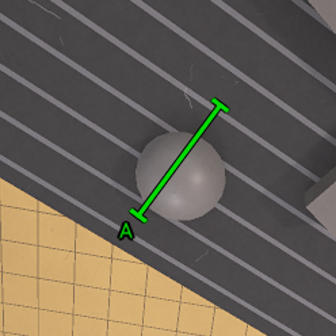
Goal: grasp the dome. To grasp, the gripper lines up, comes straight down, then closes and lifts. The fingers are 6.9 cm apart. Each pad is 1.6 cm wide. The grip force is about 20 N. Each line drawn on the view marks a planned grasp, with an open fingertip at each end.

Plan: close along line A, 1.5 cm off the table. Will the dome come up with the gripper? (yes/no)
no
